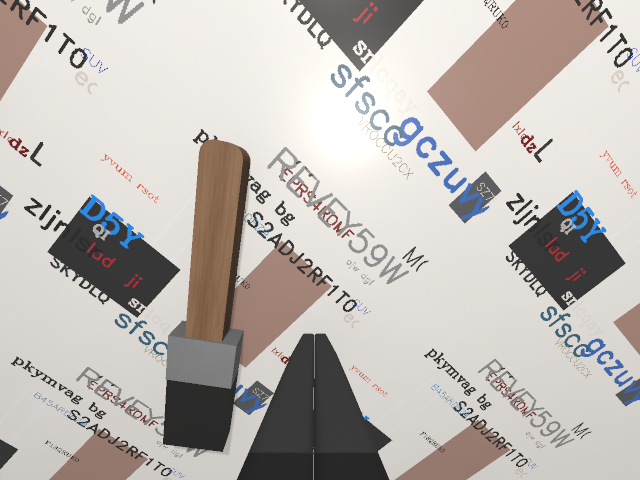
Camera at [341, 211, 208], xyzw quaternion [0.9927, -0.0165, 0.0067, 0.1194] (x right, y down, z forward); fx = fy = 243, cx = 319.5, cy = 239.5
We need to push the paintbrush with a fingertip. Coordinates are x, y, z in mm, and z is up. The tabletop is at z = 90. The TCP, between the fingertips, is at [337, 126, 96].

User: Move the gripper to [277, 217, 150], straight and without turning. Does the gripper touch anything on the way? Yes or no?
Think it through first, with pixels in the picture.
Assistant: Path of the gripper's tip: [314, 345] to [28, 161]
Height above the table: 6 mm to 60 mm
Nothing is in the way.
Answer: No

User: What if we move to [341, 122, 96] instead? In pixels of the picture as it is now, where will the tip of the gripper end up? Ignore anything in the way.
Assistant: [322, 350]
